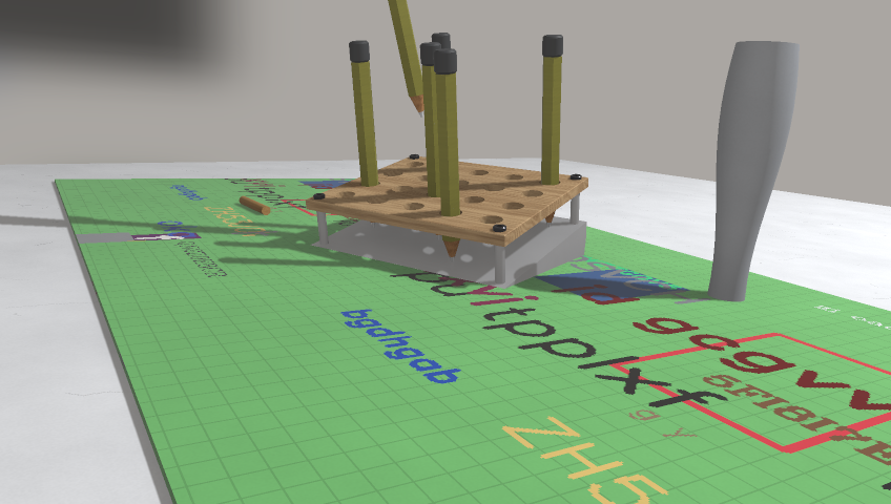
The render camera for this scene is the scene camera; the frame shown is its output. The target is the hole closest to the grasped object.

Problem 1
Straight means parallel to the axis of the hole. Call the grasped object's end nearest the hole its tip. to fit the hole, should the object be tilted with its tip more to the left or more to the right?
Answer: left
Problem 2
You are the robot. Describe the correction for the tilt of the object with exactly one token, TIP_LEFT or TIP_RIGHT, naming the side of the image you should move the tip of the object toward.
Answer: TIP_LEFT
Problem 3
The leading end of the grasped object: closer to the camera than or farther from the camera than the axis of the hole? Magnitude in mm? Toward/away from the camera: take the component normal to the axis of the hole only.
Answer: Can't tell exactly from this view: probably between 3.0 mm closer and 7.0 mm farther. A closer look or another angle would help.
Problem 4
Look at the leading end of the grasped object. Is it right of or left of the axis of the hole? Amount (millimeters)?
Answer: 0.0 mm
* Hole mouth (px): [425, 178]
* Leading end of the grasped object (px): [422, 117]
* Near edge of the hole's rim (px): [425, 181]
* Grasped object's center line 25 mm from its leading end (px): [412, 73]
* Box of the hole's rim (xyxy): [415, 175, 435, 181]
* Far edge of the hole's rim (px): [424, 175]
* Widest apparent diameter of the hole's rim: 20 px
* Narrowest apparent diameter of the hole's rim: 6 px
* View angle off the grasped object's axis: 80°
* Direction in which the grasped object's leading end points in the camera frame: [0.20, 0.91, 0.35]
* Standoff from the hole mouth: 36.4 mm
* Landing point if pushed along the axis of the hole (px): [425, 178]
